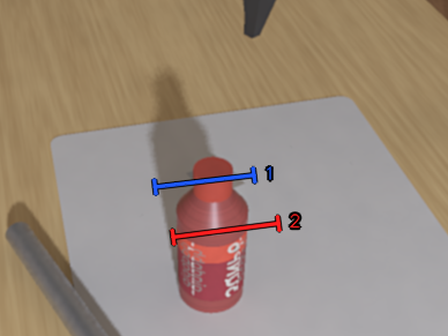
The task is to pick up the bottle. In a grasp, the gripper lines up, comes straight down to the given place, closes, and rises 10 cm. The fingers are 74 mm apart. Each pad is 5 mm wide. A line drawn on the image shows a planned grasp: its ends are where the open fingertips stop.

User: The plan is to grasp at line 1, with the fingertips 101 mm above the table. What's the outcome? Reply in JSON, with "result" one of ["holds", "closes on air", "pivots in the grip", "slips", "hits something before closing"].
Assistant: {"result": "slips"}
